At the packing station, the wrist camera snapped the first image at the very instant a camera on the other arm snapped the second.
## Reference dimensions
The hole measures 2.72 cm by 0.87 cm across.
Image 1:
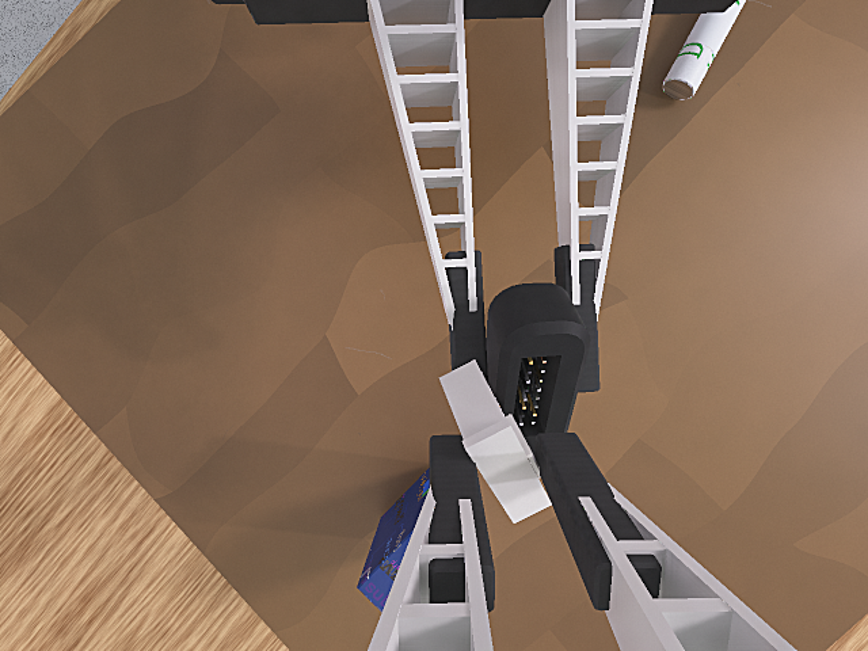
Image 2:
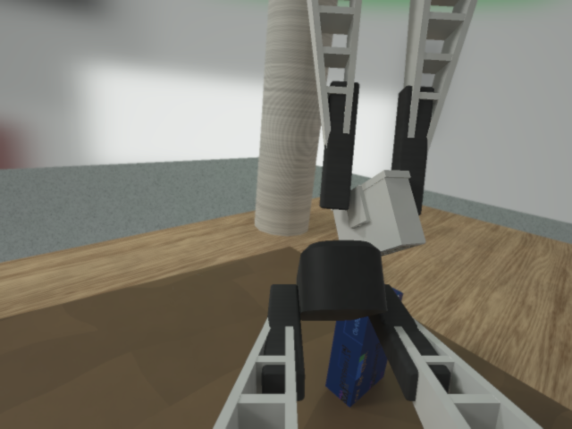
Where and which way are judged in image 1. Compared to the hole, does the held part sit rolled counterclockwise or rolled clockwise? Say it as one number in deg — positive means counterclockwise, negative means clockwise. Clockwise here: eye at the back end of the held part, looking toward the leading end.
23
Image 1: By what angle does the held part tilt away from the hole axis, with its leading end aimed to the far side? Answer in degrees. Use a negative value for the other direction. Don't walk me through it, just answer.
3
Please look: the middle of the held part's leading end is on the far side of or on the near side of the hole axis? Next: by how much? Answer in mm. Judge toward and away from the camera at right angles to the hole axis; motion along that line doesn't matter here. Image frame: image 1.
Near side, 4 mm
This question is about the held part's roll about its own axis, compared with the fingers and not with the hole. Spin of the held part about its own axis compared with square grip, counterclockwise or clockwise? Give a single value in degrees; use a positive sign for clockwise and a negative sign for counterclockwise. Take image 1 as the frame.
-23
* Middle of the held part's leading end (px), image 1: [478, 406]
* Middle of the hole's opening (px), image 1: [534, 399]
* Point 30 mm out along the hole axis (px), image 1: [575, 522]
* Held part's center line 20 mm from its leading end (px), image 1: [511, 476]
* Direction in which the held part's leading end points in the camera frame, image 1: [-0.24, -0.54, 0.81]
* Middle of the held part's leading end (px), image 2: [380, 254]
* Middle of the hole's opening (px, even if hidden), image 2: [336, 259]
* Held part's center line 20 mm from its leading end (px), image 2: [365, 192]
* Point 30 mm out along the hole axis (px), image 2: [330, 170]
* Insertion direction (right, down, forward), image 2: [0.00, 0.93, -0.36]
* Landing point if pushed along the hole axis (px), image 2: [381, 258]
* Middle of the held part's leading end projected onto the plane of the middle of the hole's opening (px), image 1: [477, 402]
